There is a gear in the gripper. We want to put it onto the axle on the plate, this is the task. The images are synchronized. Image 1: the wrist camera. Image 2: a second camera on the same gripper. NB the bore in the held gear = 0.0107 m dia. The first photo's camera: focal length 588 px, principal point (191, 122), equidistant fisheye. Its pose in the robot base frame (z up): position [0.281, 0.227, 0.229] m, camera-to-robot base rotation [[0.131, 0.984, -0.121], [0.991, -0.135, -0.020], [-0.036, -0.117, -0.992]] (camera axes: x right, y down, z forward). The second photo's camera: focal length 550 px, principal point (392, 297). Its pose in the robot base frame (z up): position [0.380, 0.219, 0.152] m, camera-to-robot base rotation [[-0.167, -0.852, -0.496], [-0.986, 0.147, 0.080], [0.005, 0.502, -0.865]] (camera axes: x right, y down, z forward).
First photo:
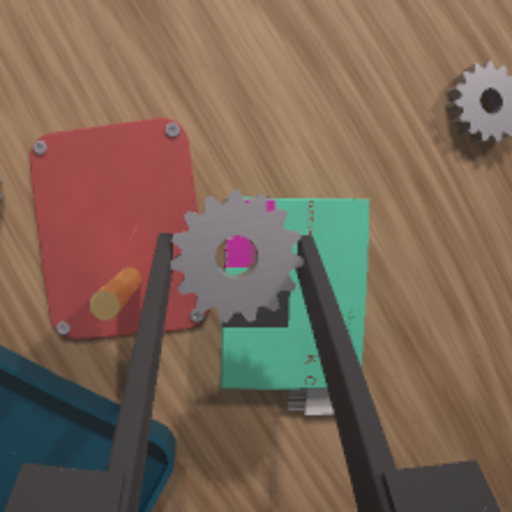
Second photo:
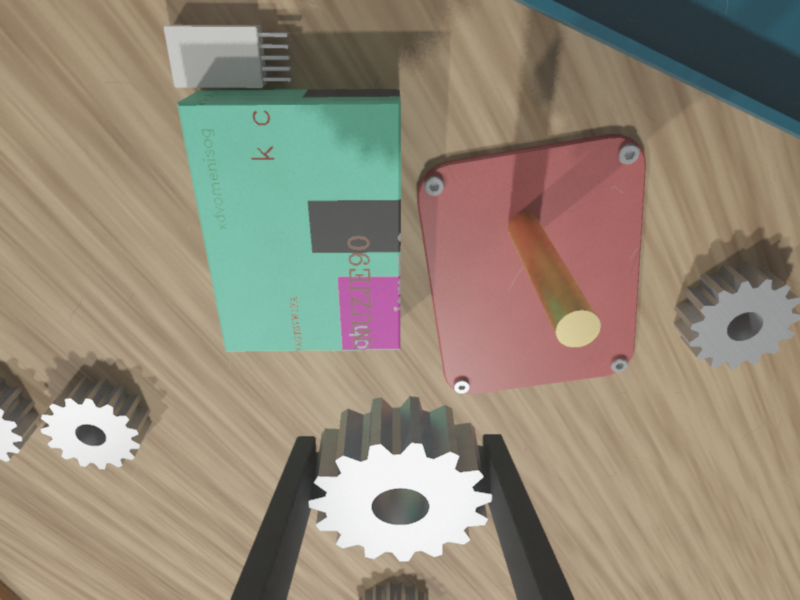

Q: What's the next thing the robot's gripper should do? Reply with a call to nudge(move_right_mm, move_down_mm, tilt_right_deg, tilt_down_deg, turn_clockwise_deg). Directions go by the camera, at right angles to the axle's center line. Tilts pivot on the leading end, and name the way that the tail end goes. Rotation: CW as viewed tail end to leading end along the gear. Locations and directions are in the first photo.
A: nudge(-37.9, 17.8, 0, 2, 0)
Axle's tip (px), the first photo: (104, 305)
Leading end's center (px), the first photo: (234, 254)
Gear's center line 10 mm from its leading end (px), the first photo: (236, 256)
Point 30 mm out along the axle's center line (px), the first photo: (82, 327)
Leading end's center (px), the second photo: (399, 457)
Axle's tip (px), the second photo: (578, 329)
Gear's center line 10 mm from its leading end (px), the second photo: (400, 500)
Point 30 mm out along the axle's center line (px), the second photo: (633, 432)
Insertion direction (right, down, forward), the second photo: [0.00, -0.50, 0.86]
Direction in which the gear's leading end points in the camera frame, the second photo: [0.00, -0.53, 0.85]
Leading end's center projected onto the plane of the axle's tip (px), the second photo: (398, 400)
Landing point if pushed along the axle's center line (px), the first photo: (232, 247)
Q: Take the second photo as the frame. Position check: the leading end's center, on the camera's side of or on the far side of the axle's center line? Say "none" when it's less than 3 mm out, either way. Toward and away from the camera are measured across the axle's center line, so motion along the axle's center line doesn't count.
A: Far side
